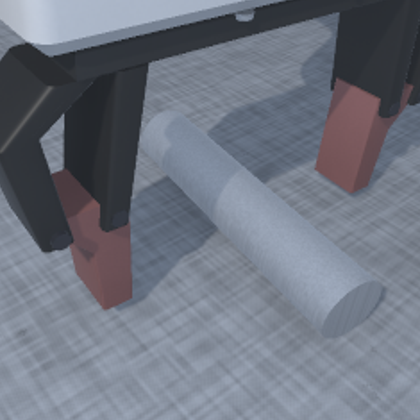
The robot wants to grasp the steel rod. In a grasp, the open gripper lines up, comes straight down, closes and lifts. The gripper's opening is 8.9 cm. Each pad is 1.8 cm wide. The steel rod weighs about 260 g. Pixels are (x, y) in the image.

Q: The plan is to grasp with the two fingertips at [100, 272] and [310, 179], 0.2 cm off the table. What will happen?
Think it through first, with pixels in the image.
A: Way in: clear.
The fingers overlap it by 1.8 cm from their tips.
Width at the pads: 1.9 cm
Once gripped, the pads press on it head-on.
Weight: about 260 g
Center of mass: [241, 206], 0.6 cm horizontally from the middle of where it's gripped
The pads can hold that.
Answer: It's held firmly, and lifts cleanly.
